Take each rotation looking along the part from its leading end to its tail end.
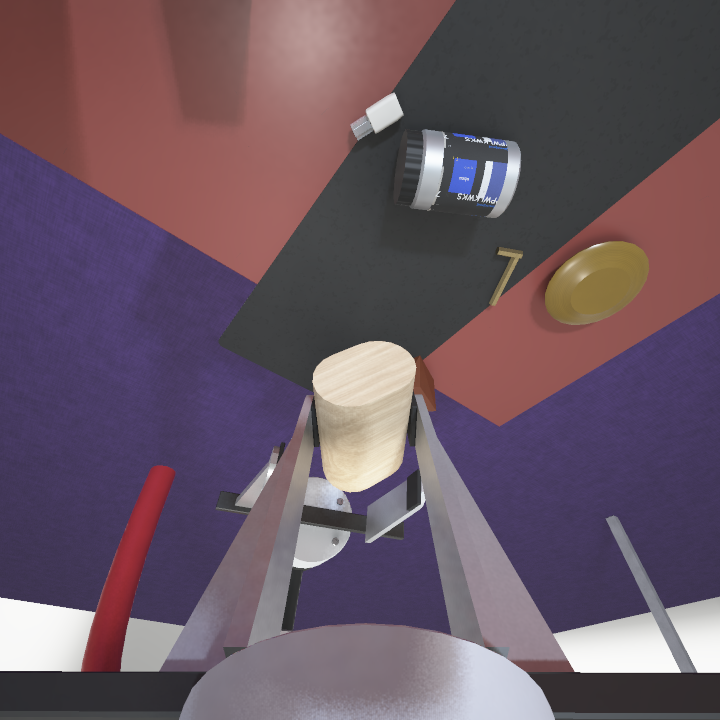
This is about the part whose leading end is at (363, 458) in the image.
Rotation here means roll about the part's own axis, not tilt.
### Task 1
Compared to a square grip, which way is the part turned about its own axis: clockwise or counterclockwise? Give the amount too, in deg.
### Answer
clockwise, 32°
